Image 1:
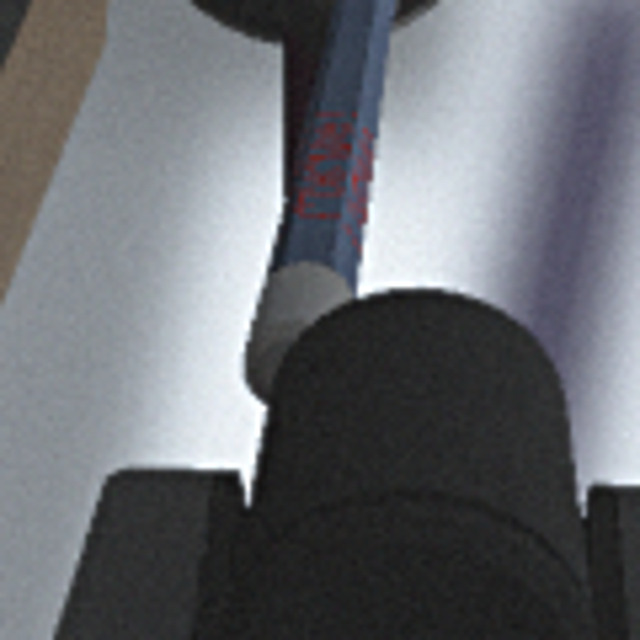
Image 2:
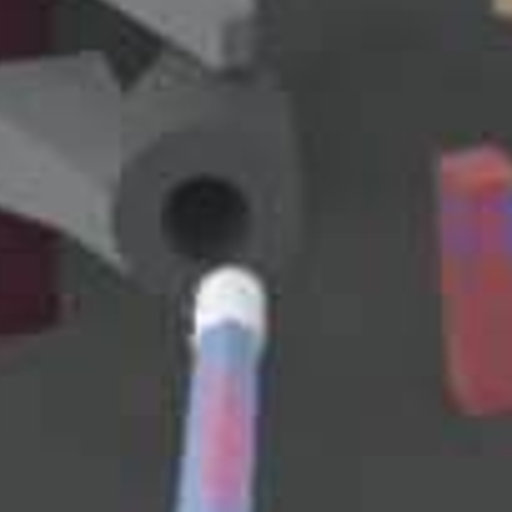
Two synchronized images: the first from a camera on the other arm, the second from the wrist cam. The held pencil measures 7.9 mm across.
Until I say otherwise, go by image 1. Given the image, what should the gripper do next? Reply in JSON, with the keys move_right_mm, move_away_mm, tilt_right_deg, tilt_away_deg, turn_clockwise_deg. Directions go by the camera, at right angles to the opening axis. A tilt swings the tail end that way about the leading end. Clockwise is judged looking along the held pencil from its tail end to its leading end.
{"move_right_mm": 9.4, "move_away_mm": 2.7, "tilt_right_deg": 0, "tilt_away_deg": -2, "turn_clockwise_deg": 0}
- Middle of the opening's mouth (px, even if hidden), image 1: (417, 421)
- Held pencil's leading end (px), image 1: (293, 374)
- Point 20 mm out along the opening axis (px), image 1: (421, 299)
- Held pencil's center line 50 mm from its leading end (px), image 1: (337, 146)
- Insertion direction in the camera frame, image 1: [-0.03, 0.37, -0.93]
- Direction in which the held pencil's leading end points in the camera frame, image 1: [-0.03, 0.34, -0.94]
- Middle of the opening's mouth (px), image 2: (205, 221)
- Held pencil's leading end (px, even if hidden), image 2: (231, 296)
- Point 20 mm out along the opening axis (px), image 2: (203, 300)
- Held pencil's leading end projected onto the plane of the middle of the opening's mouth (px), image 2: (231, 295)
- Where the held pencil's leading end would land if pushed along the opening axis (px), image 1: (293, 376)
